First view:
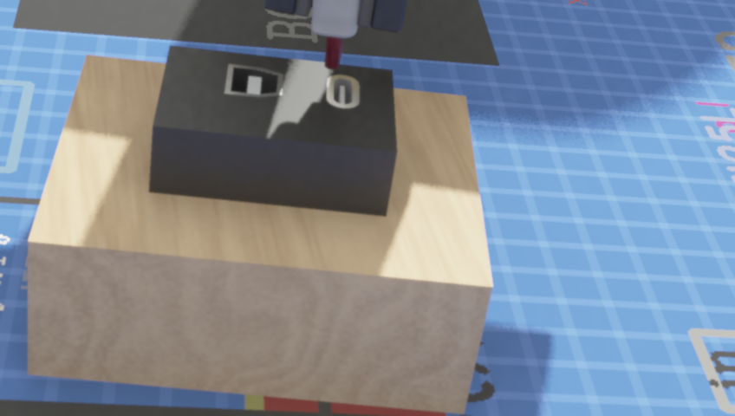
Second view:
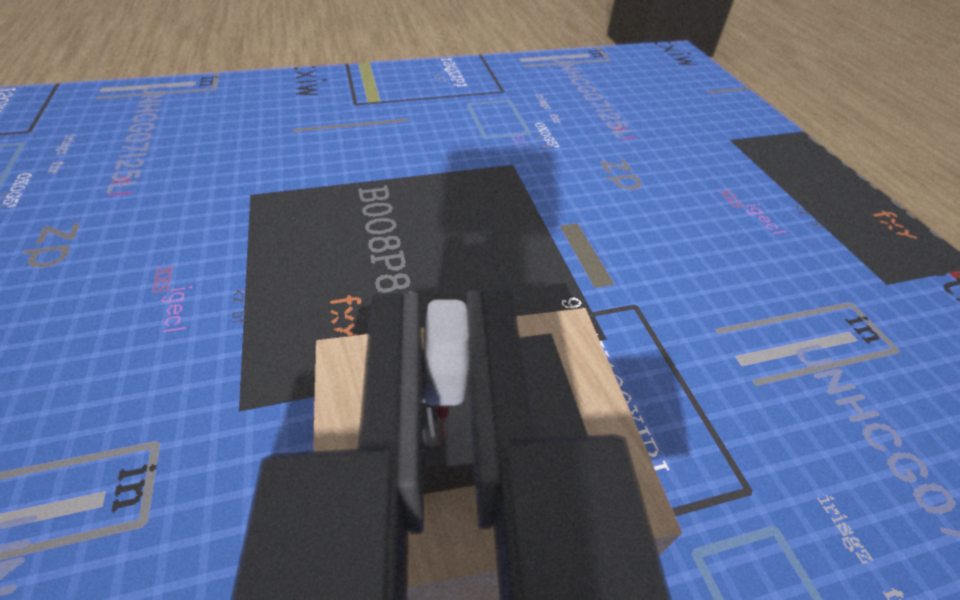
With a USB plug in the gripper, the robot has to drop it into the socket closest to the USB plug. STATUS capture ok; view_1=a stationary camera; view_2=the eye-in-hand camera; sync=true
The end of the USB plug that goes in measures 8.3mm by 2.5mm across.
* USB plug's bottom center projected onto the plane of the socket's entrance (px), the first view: (329, 90)

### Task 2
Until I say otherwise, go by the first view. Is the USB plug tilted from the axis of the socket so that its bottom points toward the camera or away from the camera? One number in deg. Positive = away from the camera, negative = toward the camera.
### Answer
1
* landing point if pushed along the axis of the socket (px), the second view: (442, 417)
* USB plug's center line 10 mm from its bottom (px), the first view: (337, 6)
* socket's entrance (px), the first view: (342, 91)
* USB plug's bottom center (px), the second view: (441, 401)
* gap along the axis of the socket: 6.3 mm

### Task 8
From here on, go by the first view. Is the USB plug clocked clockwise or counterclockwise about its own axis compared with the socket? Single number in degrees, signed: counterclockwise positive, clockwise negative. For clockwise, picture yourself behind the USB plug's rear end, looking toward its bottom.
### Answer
-6

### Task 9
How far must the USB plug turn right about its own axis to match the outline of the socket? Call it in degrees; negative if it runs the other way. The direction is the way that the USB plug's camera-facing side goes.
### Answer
6

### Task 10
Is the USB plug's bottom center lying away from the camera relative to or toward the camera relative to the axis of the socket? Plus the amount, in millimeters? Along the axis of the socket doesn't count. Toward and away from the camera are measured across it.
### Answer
toward, 0.4 mm

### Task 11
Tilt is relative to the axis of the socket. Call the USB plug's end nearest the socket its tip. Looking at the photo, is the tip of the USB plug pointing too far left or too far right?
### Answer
It's pointing too far right.

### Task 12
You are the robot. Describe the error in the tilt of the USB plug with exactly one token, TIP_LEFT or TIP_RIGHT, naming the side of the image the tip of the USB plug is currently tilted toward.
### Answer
TIP_RIGHT
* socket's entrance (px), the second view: (430, 420)

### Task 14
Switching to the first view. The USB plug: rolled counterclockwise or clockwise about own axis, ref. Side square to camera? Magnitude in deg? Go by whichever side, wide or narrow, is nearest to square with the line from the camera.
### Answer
clockwise, 5°

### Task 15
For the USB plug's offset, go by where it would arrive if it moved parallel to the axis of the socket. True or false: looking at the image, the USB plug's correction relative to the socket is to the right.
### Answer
True

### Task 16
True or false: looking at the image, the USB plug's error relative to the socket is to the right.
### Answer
False
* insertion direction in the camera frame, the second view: [-0.04, 0.67, 0.74]
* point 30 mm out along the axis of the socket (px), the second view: (425, 328)
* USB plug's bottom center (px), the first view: (333, 58)
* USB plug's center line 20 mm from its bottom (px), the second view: (446, 336)

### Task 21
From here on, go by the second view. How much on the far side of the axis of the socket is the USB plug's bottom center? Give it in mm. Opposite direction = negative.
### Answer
0.5

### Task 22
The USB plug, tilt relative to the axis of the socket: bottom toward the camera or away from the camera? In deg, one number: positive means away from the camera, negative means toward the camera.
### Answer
-1
